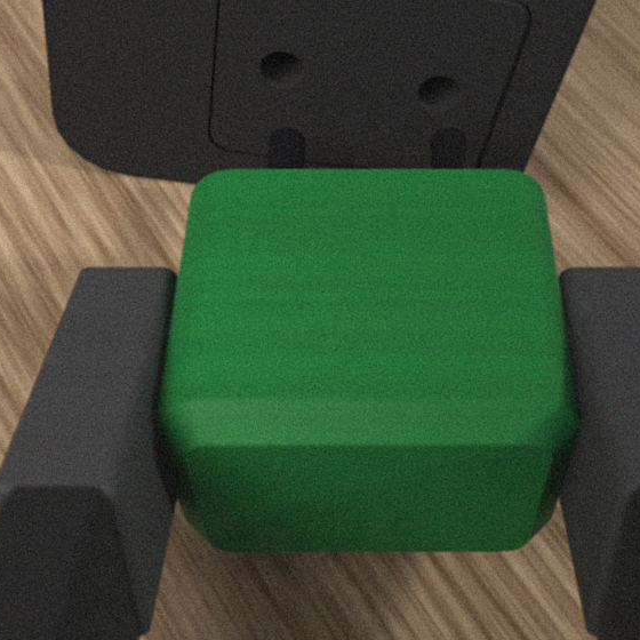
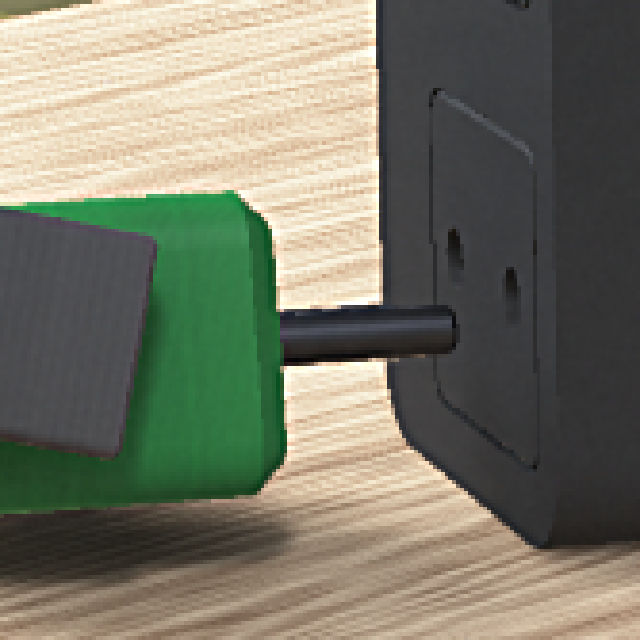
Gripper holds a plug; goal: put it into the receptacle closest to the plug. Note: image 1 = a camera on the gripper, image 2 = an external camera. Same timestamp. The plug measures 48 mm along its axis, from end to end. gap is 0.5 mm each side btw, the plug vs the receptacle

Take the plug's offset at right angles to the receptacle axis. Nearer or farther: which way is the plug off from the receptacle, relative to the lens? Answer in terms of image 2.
Nearer
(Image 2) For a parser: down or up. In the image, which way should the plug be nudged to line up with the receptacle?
up
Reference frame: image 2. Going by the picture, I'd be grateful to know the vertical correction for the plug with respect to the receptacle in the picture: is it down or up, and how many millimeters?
Up, 4 mm
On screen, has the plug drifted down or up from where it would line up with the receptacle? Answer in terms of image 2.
Down
